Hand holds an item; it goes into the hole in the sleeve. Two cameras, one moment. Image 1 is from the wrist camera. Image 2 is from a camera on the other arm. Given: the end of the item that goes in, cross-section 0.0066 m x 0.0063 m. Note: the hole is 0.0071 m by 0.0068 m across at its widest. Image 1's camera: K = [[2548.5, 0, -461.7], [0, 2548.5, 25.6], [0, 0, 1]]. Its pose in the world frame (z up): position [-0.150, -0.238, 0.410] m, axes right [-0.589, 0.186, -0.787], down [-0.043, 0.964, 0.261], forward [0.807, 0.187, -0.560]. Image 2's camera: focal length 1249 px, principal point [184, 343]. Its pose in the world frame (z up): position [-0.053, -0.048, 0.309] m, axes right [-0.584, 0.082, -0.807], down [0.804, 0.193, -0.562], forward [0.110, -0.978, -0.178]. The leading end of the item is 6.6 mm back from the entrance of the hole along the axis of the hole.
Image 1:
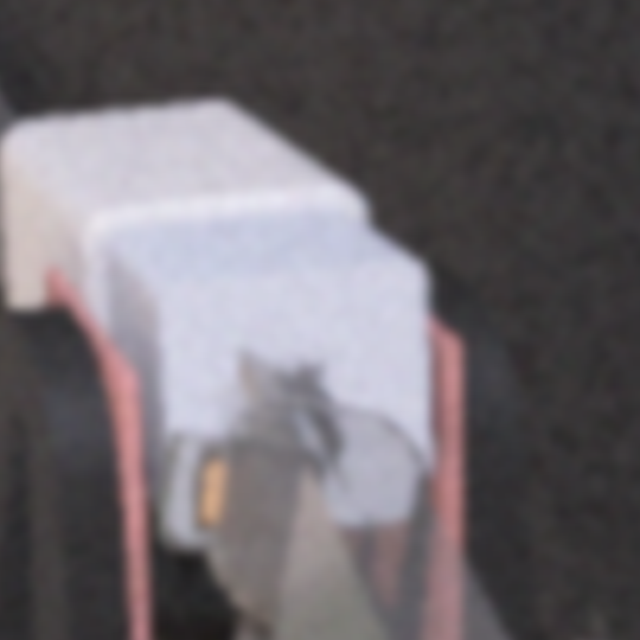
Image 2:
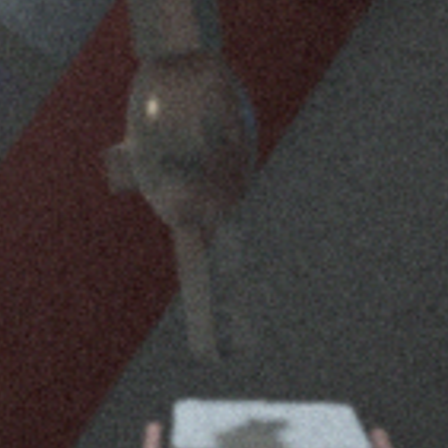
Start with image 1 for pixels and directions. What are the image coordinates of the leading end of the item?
[262, 386]

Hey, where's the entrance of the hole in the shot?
[297, 402]

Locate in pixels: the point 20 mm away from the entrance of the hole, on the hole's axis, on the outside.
[402, 507]

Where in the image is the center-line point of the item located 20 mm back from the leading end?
[311, 500]

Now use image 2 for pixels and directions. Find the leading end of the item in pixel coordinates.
[224, 352]

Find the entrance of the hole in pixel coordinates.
[267, 425]

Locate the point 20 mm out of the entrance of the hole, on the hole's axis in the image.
[274, 227]

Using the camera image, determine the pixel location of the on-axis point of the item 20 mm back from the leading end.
[196, 159]

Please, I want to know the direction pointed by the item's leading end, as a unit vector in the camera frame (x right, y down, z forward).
[0.15, 0.97, 0.19]

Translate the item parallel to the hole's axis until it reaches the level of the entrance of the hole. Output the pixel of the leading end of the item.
[222, 414]

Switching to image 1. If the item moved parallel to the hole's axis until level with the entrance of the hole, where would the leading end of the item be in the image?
[232, 356]

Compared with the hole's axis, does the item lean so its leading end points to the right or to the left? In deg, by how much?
Right, 10 deg

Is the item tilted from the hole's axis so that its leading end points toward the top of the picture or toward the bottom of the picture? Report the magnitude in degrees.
Up, 1 deg

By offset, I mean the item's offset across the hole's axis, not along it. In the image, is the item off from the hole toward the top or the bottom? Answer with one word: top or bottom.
top

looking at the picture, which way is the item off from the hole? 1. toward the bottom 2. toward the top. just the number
2

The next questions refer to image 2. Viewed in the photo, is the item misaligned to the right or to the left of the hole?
Left
